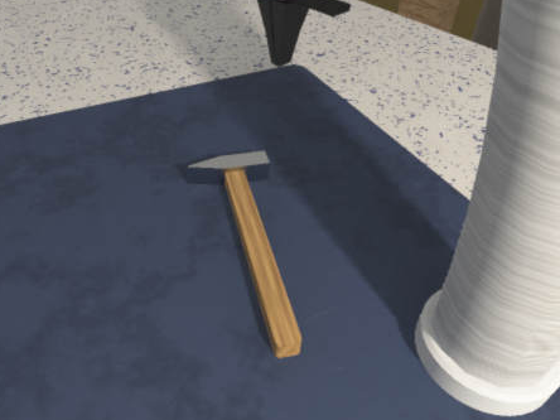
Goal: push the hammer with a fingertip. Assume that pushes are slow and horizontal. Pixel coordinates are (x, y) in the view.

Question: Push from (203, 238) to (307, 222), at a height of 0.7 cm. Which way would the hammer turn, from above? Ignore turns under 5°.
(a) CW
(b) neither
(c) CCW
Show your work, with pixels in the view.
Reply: In the view, it goes mostly right.
The center of mass is at (237, 178).
The push's line passes below the center of mass.
Pushing right, below the center of mass, turns it counterclockwise.
Answer: c
